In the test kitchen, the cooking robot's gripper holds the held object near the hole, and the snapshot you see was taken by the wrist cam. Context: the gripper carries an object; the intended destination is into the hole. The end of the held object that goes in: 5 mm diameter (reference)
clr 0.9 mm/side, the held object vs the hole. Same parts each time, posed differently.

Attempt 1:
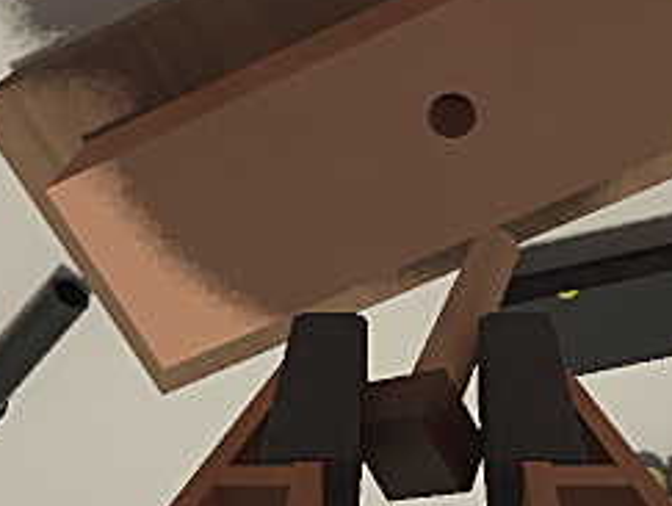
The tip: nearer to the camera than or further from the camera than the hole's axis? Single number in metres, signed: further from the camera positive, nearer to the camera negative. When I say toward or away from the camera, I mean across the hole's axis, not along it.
0.003

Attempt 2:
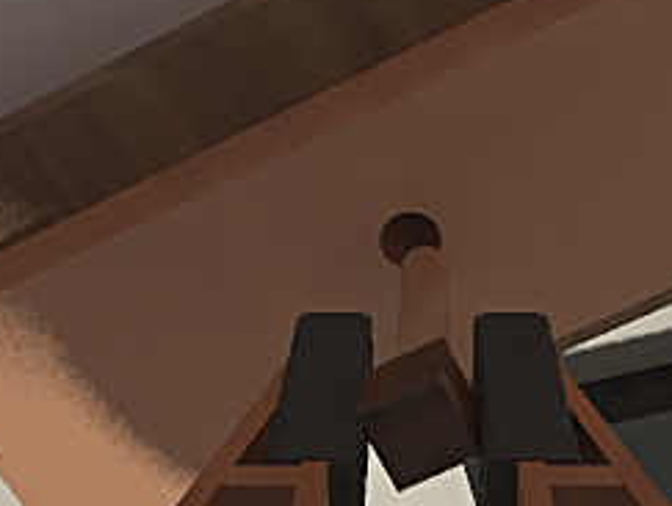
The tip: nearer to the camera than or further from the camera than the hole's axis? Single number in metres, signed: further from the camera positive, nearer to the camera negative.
0.003

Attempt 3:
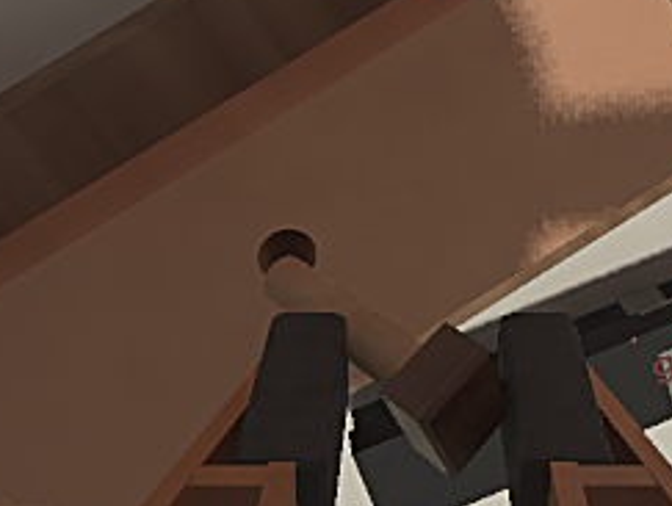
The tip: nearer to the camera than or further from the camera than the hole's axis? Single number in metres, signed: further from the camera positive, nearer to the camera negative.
-0.002

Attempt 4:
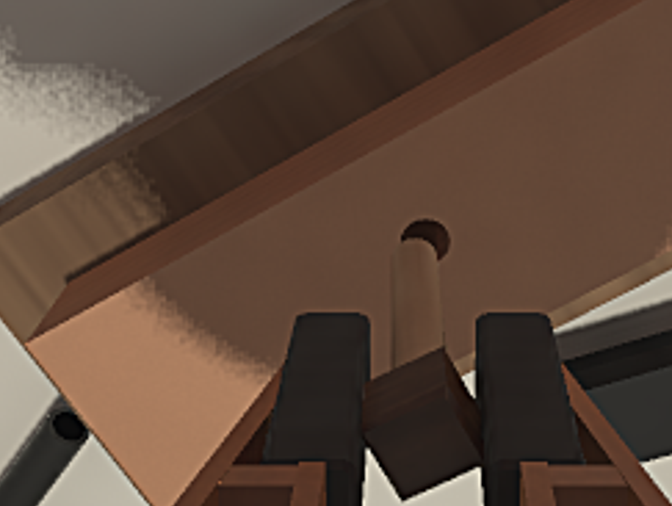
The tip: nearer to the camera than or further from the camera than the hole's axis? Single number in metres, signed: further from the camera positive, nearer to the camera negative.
-0.011

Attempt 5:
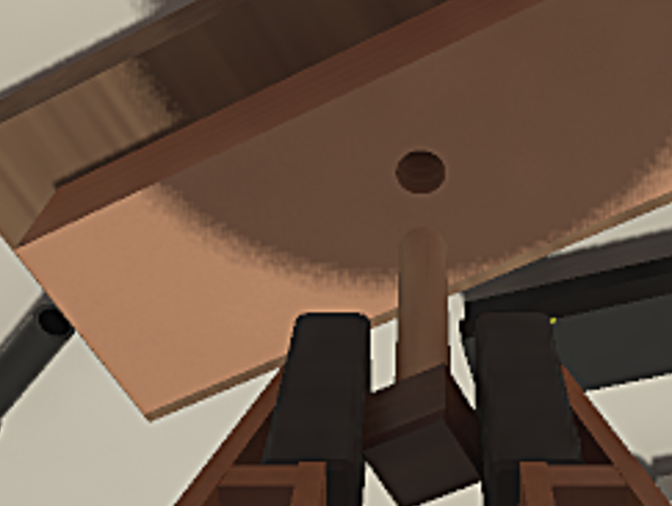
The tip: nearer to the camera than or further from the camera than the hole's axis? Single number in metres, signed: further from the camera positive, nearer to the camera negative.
-0.006
